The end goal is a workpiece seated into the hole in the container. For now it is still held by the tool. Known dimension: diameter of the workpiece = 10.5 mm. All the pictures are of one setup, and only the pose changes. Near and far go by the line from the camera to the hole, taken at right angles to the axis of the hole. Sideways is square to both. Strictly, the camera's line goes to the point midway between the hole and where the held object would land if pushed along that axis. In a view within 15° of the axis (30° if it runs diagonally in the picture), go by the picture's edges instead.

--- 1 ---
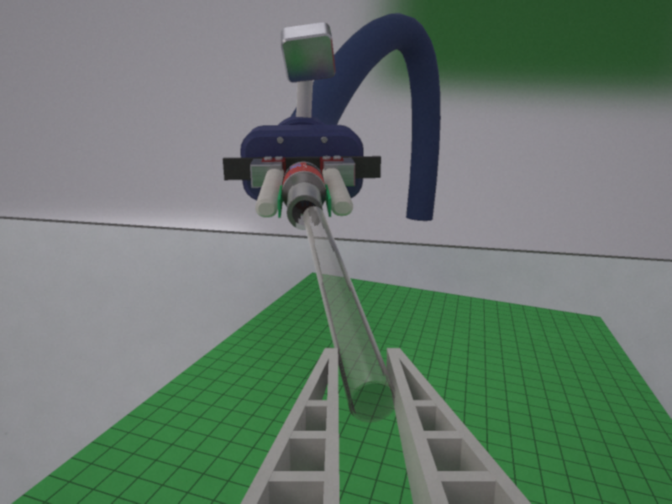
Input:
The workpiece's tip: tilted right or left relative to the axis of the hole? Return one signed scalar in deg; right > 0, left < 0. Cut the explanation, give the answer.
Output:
-3.3
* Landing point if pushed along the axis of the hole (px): (313, 212)
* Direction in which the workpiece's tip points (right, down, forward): [-0.13, -0.34, 0.93]

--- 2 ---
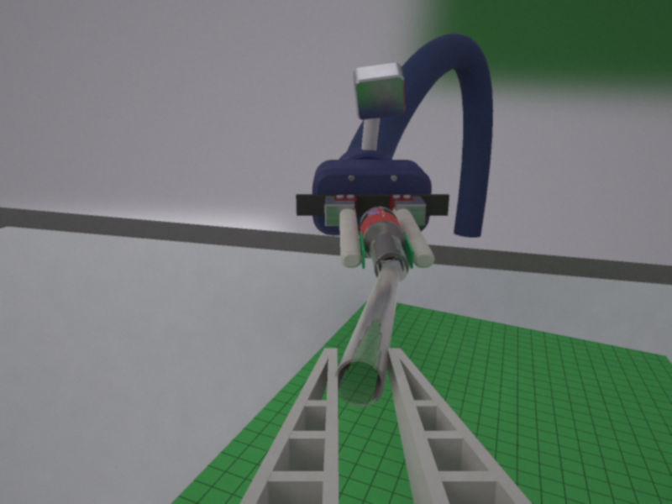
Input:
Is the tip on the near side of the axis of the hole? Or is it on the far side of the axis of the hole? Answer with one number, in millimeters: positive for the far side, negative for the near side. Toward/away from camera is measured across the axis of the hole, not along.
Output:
-2
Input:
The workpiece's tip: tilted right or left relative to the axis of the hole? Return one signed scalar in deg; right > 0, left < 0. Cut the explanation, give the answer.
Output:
4.6
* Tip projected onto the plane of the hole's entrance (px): (387, 267)
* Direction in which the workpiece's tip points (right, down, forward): [0.15, -0.10, 0.98]

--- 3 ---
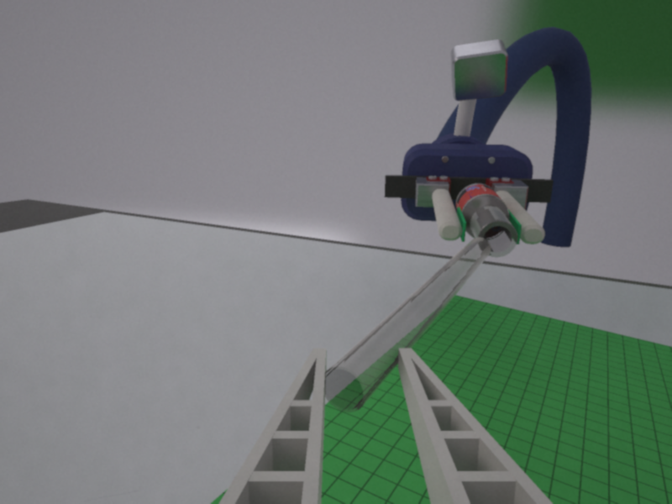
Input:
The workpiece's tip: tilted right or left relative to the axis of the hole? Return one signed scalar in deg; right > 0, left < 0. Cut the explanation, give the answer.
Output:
14.2
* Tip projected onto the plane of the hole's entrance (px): (477, 244)
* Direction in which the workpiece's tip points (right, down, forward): [0.46, -0.22, 0.86]

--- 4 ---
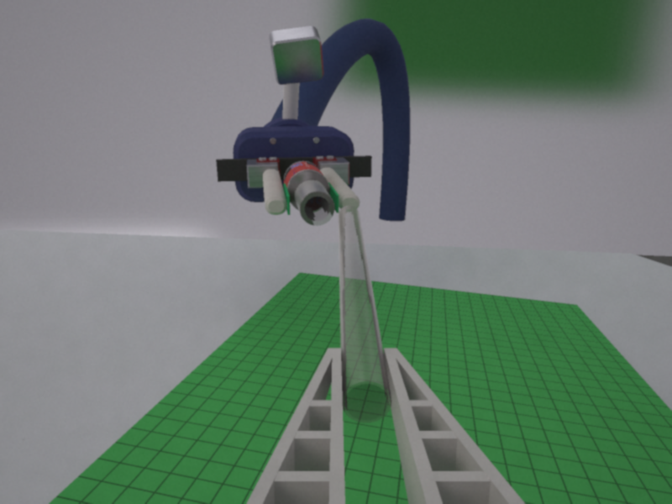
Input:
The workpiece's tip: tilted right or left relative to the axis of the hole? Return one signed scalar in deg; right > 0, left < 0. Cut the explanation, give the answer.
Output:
8.2
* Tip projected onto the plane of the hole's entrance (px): (343, 207)
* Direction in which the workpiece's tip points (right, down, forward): [0.00, -0.34, 0.94]

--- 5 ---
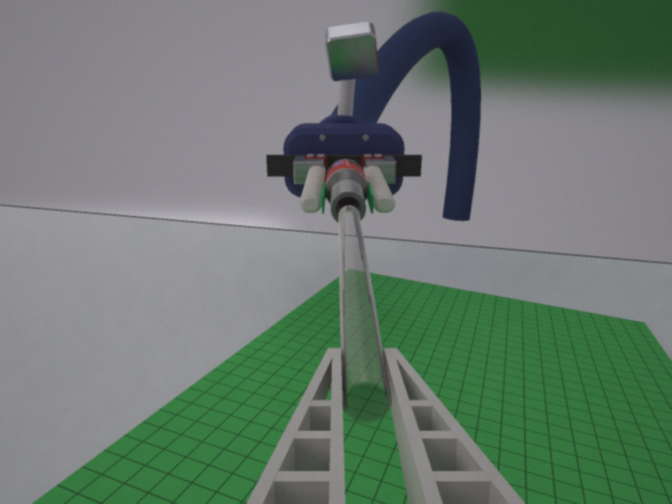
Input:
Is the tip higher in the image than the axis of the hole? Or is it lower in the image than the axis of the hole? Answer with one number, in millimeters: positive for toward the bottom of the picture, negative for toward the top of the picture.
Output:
0
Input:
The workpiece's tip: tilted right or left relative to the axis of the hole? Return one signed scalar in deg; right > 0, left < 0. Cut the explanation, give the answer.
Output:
0.0
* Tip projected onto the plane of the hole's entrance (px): (348, 209)
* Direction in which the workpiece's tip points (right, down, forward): [0.00, -0.34, 0.94]

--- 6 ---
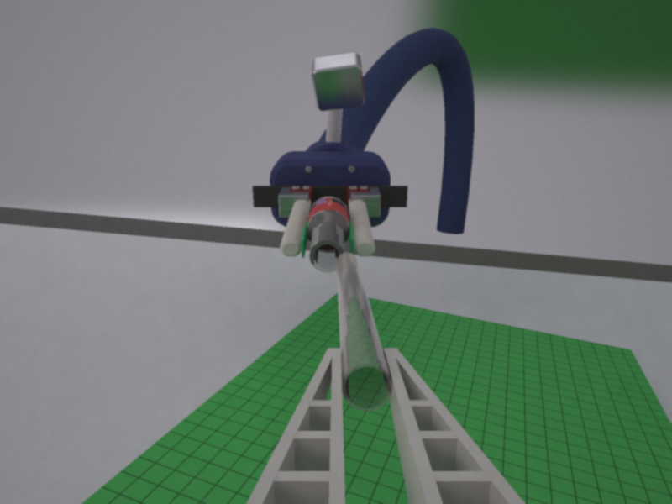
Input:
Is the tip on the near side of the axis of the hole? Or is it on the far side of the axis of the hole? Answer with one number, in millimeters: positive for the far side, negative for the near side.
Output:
0
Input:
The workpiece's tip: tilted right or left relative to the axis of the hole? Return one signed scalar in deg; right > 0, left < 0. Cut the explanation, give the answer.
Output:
-0.4
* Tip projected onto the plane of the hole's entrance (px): (346, 257)
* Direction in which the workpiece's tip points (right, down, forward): [-0.01, -0.16, 0.99]

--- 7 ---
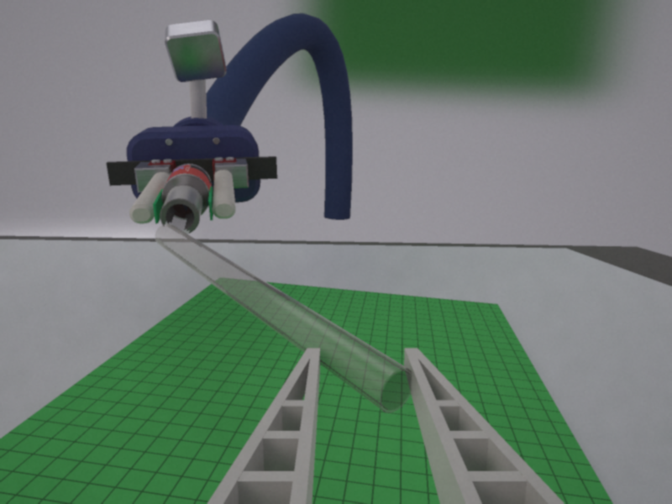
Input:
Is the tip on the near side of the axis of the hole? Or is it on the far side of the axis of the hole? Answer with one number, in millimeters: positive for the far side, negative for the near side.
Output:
4
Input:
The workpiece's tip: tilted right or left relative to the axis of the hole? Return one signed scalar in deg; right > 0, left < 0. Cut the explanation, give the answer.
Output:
-22.7
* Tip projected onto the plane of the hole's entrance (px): (171, 222)
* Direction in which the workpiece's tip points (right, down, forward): [-0.61, -0.26, 0.75]
